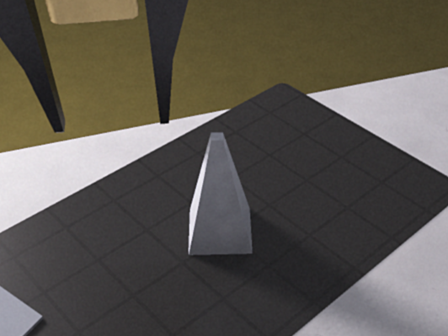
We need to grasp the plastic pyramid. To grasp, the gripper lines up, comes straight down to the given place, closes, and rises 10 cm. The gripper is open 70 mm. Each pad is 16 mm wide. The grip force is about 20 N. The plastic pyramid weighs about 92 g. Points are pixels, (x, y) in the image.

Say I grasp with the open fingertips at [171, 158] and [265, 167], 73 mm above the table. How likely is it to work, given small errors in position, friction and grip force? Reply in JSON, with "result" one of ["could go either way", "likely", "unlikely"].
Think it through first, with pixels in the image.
Way in: clear.
The fingers overlap it by 25 mm from their tips.
Width at the pads: 21 mm
Once gripped, the pads press on it about 15° from head-on.
Weight: about 92 g
Center of mass: [219, 206], 1 mm horizontally from the middle of where it's gripped
The pads can hold that.
Answer: {"result": "likely"}
